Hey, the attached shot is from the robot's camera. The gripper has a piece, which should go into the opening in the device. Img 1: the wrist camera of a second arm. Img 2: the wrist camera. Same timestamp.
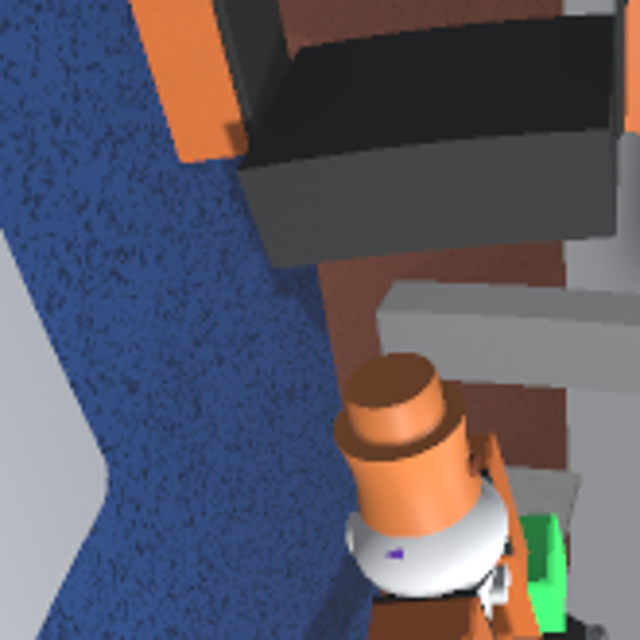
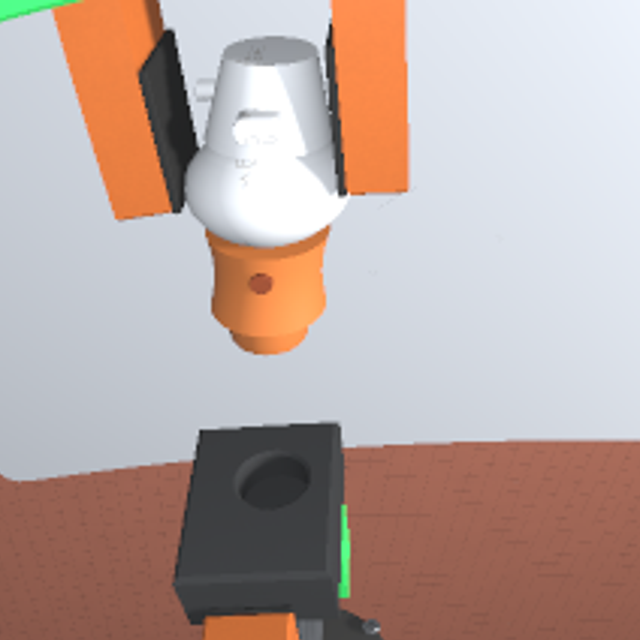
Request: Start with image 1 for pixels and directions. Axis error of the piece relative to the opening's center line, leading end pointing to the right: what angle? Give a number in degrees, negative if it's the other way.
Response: +2
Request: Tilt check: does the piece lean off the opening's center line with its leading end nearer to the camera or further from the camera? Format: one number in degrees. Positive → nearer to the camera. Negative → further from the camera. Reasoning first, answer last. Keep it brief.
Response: Leading end at (388, 379)
30 mm back along its center line: (427, 520)
If it were straight, that would be at (429, 504)
The difference has a component of 15.3 px nearer to the camera
At about 4.49 px/mm, that's 15.3 / 4.49 = 3.4 mm
Its tail end leans asin(3.4 / 30) = 7° that way, so its leading end points further from the camera
Answer: -7
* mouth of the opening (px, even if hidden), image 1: (422, 197)
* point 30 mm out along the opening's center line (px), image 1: (461, 361)
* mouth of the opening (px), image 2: (272, 478)
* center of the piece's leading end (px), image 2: (269, 331)
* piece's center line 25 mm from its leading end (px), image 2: (267, 219)
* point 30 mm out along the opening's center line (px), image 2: (248, 370)
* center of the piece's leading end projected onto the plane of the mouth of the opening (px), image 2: (288, 440)
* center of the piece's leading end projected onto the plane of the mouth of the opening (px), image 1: (338, 218)
